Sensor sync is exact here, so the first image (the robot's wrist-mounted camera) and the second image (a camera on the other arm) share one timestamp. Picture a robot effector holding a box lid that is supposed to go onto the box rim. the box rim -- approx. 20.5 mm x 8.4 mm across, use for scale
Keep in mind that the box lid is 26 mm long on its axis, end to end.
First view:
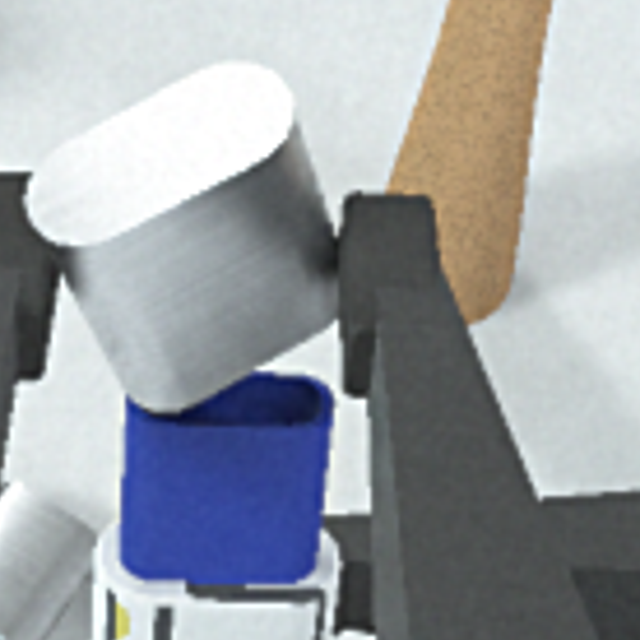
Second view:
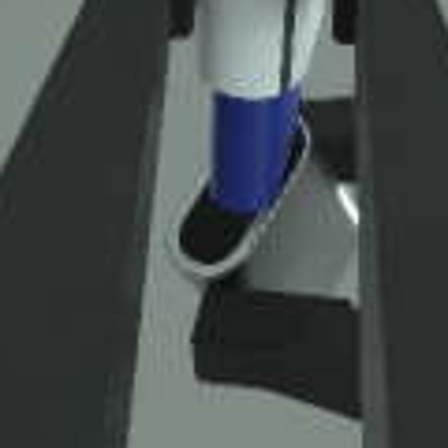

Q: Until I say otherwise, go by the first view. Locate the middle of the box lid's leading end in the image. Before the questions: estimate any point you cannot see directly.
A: (234, 323)

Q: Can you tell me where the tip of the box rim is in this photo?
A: (230, 398)

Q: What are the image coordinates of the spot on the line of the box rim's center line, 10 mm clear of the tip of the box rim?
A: (237, 314)

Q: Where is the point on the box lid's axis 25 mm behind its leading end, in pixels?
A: (163, 160)

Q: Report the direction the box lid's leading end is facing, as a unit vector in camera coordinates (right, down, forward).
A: [0.21, 0.71, 0.67]

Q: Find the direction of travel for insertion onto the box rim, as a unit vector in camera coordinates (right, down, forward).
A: [-0.09, 0.90, 0.43]

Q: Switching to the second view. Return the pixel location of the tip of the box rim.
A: (255, 149)

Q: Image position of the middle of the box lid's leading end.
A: (237, 188)

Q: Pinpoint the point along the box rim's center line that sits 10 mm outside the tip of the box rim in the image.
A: (252, 205)

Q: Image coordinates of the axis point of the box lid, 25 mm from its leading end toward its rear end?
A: (294, 271)

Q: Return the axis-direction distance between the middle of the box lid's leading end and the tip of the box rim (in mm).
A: 7.5 mm

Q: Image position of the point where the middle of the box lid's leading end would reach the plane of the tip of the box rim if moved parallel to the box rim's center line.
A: (240, 146)

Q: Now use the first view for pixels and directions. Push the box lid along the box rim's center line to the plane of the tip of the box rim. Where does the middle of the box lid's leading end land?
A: (229, 384)

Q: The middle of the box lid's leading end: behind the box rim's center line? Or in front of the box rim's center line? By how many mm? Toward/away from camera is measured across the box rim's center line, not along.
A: Behind, 2.0 mm

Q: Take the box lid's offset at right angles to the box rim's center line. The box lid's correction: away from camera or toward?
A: Toward the camera.

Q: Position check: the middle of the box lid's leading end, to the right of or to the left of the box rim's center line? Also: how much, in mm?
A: Left, 0.2 mm

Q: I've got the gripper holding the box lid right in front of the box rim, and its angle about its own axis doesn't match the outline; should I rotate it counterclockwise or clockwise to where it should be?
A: Rotate it 22.4° clockwise.

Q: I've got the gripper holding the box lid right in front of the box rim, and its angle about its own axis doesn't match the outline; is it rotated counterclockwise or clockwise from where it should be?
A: It's rotated 22.4° counterclockwise from where it should be.

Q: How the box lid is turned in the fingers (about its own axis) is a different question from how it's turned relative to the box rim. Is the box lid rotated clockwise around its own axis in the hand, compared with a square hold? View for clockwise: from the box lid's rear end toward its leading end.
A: No

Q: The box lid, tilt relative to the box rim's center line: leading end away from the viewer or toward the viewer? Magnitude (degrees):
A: Away, 18.8°

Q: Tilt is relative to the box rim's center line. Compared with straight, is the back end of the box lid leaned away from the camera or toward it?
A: Toward the camera

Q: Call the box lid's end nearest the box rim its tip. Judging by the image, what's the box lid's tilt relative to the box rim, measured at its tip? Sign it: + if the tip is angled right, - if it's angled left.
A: 17.0°

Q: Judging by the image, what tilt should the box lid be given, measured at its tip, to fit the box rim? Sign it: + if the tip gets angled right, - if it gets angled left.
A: -17.0°

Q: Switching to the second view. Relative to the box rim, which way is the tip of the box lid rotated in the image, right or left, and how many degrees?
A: Left, 20.1 degrees

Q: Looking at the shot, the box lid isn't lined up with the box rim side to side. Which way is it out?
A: Left

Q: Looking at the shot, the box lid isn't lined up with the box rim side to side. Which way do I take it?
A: Right
